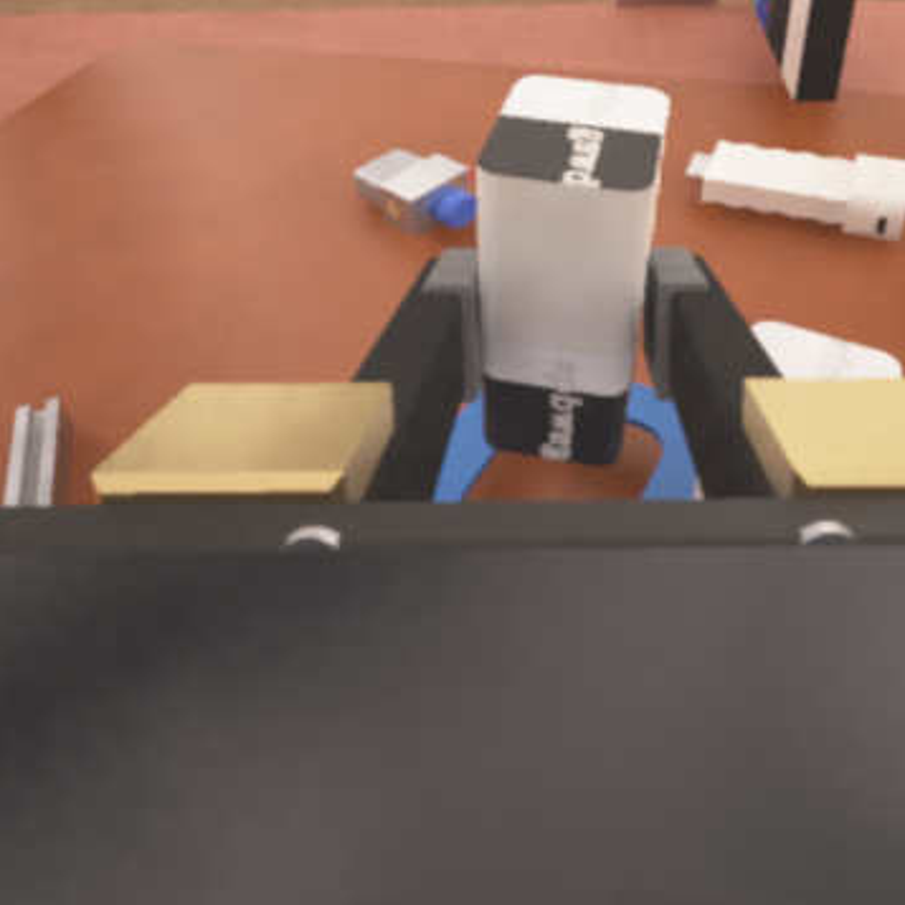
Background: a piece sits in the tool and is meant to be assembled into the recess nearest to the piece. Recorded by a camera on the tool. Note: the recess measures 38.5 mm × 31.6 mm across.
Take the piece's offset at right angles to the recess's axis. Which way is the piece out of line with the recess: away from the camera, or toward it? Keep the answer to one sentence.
It is out of line away from the camera.

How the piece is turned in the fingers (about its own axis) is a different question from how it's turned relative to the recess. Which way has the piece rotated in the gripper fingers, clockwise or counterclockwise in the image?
Clockwise

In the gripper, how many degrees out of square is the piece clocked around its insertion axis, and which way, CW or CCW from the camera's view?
10° CW

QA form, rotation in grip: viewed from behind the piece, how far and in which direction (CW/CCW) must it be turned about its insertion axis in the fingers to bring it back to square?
10° CCW

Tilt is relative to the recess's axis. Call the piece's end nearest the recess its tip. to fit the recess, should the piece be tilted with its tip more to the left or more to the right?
right

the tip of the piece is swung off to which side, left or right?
left

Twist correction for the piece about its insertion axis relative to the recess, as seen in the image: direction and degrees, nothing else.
clockwise 16°

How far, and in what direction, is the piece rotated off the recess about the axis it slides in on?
16 degrees counterclockwise
